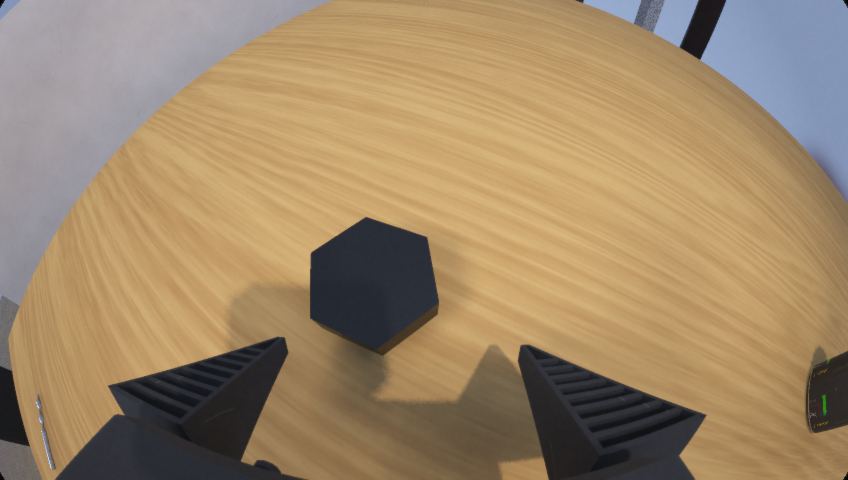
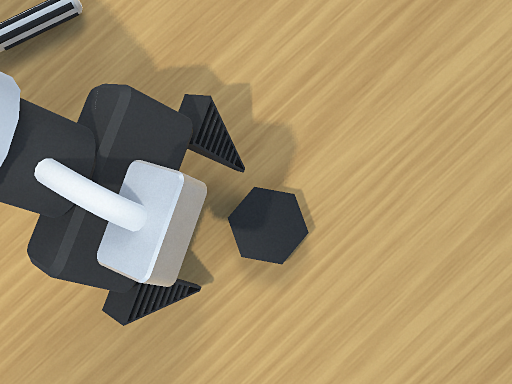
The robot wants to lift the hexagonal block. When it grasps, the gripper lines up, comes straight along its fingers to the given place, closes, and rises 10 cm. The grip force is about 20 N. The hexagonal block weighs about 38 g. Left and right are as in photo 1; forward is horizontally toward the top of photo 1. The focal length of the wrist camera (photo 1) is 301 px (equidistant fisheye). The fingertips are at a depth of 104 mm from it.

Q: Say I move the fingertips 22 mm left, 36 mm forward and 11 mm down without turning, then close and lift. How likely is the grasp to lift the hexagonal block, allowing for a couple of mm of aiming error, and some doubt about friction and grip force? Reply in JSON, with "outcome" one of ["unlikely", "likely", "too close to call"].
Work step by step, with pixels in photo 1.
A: Open fingertips: (267, 272) and (454, 278)
Their height above the table: 11 mm
Way in: clear.
The fingers overlap it by 13 mm from their tips.
Width at the pads: 55 mm
Once gripped, the pads press on it head-on.
Weight: about 38 g
Center of mass: (373, 284)
The pads can hold that.
Answer: {"outcome": "likely"}

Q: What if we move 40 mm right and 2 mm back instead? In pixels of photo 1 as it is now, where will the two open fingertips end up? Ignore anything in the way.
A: (385, 356) and (607, 345)

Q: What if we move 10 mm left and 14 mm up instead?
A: (247, 334) and (500, 348)

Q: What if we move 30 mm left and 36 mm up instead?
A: (171, 309) and (443, 336)
